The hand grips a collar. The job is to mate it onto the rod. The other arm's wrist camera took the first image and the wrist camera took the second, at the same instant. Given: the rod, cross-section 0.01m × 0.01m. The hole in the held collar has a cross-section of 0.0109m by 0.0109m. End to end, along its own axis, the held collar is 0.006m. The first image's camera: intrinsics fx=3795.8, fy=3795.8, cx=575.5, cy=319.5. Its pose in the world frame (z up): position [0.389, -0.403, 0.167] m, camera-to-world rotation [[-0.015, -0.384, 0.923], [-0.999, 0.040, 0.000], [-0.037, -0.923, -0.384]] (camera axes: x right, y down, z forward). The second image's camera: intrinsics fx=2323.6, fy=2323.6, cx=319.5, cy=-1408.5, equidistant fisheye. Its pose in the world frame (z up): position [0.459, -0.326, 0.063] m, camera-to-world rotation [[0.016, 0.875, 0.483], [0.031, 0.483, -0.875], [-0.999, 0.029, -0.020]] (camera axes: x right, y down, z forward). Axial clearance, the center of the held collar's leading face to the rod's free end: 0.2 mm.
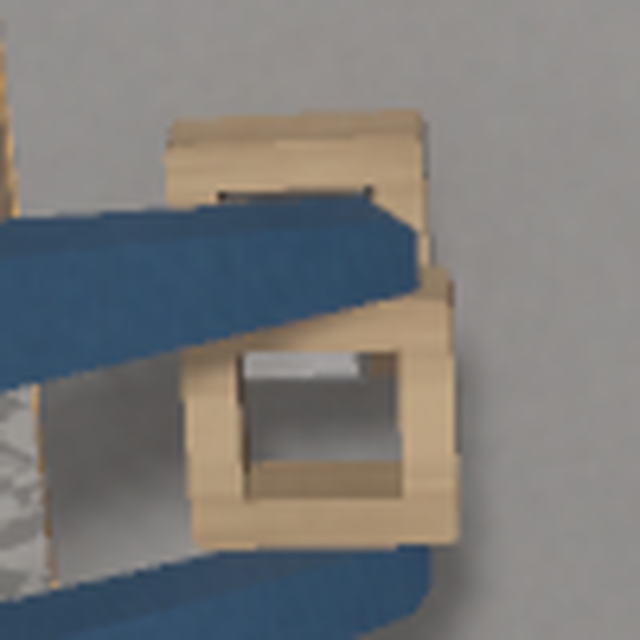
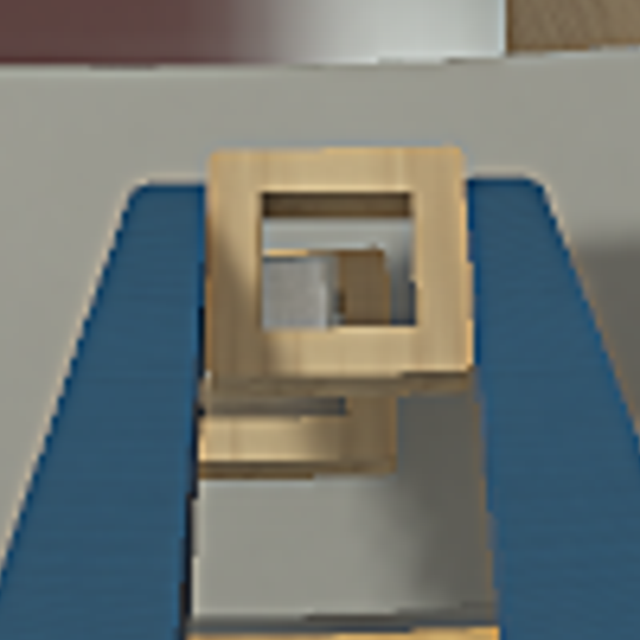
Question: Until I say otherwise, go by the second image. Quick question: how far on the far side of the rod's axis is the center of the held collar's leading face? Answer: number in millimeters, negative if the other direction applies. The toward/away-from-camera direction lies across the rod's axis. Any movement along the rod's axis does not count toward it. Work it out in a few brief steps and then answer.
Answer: The second image: leading end at (338, 286), rod at (266, 312)
The first image: leading end at (324, 389), rod at (292, 320)
Let g be the gap along the axis, d the offset away from the second image's camera, and s the offset to the right in the second image
s ≈ 5.2 mm
In the second image it looks 1.5 mm out along the axis: 0.32 g + 0.95 d - 0.04 s = 1.5
In the first image it looks 4.4 mm out along the axis: 0.39 g - 0.21 d + 0.9 s = 4.4
Solving: g = 0.2 mm, d = 1.7 mm
Answer: 1.7
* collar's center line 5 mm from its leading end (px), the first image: (321, 418)
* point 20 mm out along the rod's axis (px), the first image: (275, 440)
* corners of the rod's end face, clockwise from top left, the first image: (226, 266), (350, 261), (357, 374), (235, 379)
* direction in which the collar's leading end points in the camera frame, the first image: [-0.01, -0.39, 0.92]
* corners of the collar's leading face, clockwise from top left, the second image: (212, 179), (459, 175), (470, 394), (209, 398)
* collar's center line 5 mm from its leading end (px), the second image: (337, 264)
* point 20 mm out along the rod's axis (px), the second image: (256, 220)
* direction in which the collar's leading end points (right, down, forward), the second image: [0.01, 0.88, 0.48]
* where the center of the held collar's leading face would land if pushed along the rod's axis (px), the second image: (338, 287)
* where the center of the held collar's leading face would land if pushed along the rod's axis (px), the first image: (324, 388)
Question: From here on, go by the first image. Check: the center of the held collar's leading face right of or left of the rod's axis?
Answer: right
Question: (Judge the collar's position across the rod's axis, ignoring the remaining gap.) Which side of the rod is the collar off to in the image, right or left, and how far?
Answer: Right, 2.8 mm
